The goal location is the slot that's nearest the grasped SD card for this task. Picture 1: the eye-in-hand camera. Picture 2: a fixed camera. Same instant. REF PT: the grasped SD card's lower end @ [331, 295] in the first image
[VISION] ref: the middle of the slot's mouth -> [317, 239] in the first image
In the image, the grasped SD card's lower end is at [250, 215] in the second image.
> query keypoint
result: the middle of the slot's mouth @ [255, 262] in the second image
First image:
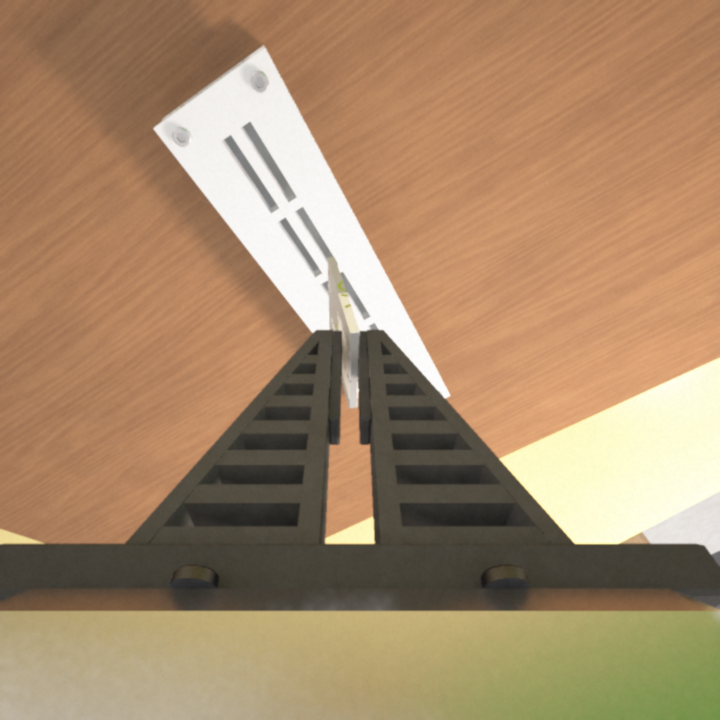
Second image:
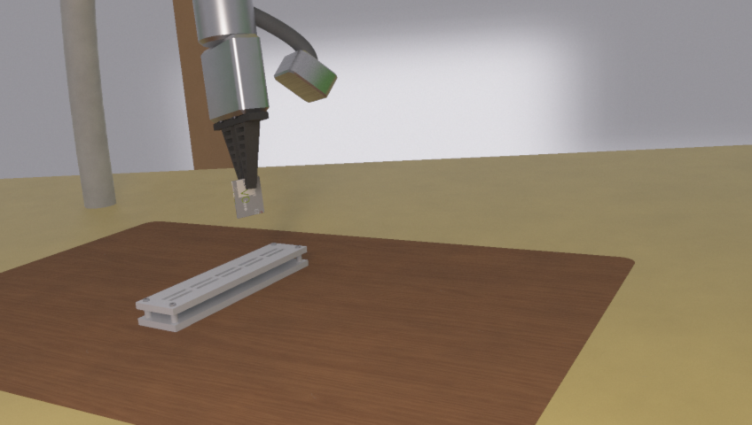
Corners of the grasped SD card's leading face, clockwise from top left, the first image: [326, 257], [334, 256], [336, 328], [329, 329]
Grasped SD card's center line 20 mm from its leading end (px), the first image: [344, 340]
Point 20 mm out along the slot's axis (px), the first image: [324, 264]
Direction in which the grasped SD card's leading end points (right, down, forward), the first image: [-0.19, -0.67, 0.72]
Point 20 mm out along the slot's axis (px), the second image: [252, 239]
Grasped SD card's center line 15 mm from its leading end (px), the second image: [248, 198]
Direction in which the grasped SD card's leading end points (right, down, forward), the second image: [0.10, 0.96, 0.27]
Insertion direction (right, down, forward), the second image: [0.07, 0.97, 0.23]
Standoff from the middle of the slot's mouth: 40.8 mm
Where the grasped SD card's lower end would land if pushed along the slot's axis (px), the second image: [256, 261]
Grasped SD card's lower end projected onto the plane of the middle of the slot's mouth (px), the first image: [316, 236]

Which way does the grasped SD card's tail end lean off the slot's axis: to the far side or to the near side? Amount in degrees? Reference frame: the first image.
2.7° to the far side

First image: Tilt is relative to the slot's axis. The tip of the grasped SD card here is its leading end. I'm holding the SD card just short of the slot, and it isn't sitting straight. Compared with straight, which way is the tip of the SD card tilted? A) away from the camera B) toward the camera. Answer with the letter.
B

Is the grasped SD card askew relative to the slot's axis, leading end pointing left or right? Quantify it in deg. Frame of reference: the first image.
0.7° left

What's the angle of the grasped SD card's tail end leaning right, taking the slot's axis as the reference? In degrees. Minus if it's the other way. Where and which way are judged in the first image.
0.7

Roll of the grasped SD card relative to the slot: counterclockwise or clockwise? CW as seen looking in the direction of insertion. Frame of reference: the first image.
Clockwise

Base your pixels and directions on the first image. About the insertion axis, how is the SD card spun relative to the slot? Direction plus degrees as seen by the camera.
CW 28.1°

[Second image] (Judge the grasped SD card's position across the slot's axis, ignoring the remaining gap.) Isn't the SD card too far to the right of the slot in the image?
Yes

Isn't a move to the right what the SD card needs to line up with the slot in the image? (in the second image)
No

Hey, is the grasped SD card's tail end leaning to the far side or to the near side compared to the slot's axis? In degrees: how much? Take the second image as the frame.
2.0° to the near side

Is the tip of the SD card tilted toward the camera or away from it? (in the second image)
away
